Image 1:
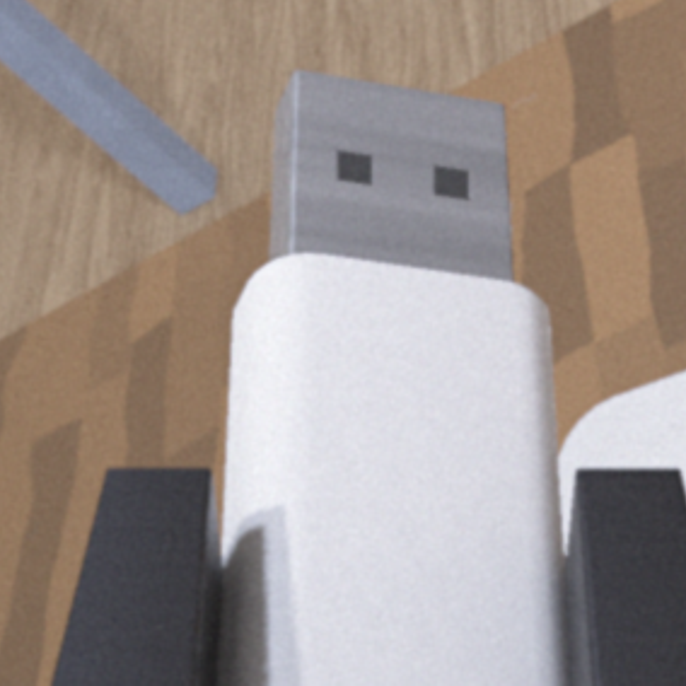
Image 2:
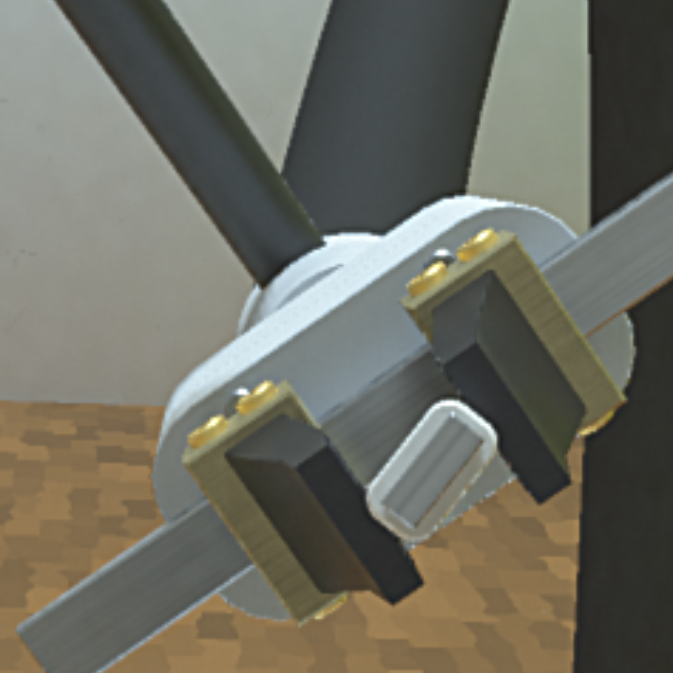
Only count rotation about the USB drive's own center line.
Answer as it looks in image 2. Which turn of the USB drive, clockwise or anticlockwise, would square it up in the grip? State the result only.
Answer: clockwise
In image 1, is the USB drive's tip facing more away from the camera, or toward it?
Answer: away
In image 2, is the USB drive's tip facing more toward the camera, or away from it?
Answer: toward
